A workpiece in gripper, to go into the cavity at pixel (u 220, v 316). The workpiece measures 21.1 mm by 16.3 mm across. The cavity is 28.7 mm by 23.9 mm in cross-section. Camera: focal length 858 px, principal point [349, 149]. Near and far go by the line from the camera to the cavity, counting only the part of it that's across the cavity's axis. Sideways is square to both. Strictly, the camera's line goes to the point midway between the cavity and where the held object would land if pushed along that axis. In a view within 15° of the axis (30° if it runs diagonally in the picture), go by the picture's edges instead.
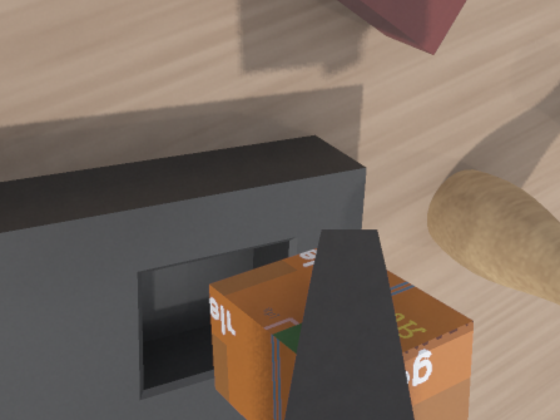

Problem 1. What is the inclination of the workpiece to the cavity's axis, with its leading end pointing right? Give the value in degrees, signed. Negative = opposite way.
-6
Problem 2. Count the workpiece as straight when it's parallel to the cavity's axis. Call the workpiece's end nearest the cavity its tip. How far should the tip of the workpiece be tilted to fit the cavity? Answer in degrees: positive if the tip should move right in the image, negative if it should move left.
+6°
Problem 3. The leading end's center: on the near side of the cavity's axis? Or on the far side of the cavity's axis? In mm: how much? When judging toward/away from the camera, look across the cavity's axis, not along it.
20 mm to the near side
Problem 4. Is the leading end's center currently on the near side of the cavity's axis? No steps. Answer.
yes
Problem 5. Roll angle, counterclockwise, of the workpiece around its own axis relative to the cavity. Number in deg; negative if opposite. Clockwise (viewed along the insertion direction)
+3
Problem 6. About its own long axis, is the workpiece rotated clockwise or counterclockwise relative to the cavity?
counterclockwise
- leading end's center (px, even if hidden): [275, 310]
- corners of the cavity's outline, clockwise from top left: [143, 276], [292, 243], [286, 351], [145, 393]
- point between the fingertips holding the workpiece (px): [349, 335]
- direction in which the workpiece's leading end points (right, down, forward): [-0.61, -0.27, 0.75]
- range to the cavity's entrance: 16.2 cm
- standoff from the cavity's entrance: 32 mm
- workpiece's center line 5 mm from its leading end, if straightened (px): [292, 328]
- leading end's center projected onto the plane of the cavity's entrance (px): [187, 221]
